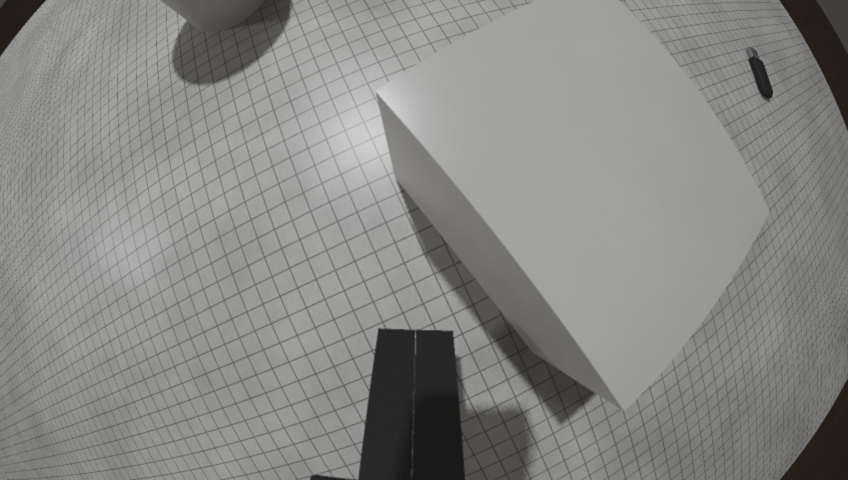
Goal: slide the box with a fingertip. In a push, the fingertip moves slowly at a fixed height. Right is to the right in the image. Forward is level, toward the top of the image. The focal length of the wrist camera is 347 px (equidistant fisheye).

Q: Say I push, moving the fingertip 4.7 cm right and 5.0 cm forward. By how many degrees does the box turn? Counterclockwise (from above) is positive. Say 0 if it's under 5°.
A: 0
